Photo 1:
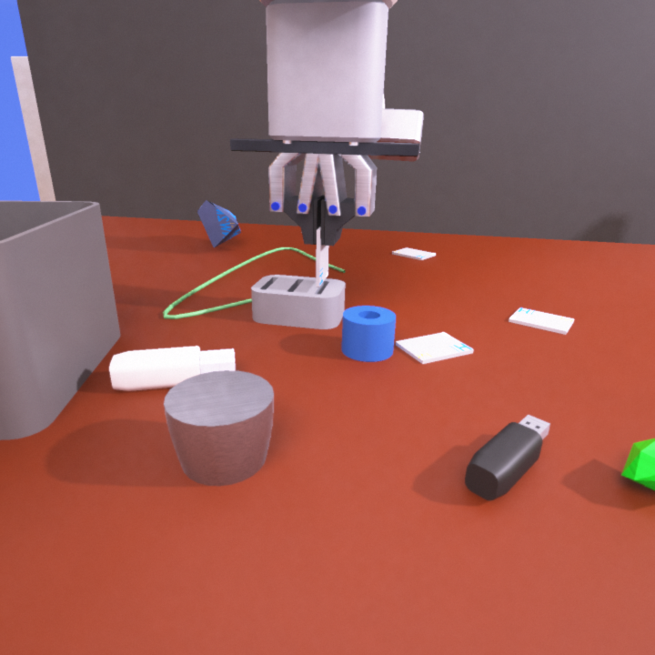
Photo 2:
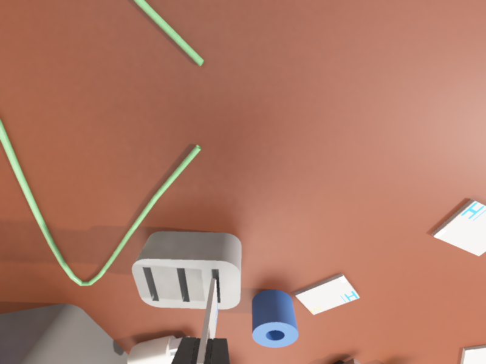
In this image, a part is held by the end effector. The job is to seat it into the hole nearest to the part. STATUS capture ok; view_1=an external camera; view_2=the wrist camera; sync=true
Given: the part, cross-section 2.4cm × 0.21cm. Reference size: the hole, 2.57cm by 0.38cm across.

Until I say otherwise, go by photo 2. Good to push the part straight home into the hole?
Yes. It's lined up and straight, so guide it straight in.
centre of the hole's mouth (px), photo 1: [322, 287]
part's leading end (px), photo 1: [322, 280]
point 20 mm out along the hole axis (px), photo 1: [322, 254]
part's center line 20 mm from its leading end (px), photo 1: [322, 247]
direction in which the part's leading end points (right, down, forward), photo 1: [-0.02, 0.92, 0.39]
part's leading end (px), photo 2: [214, 294]
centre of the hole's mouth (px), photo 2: [215, 286]
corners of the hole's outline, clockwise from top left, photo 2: [210, 268], [218, 269], [220, 303], [213, 302]
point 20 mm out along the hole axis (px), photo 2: [209, 330]
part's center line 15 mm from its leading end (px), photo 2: [209, 328]
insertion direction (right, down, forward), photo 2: [0.03, -0.46, 0.89]
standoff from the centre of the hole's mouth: 4 mm
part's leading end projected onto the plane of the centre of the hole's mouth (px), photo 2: [215, 287]
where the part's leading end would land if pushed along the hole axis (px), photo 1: [322, 287]
